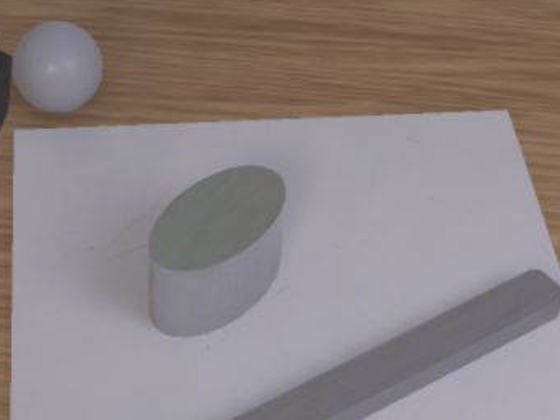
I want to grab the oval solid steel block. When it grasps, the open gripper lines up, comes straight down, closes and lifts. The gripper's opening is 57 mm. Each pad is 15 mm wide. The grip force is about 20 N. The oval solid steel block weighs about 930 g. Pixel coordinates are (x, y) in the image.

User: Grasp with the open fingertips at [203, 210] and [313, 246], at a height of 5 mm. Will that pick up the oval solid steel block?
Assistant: No
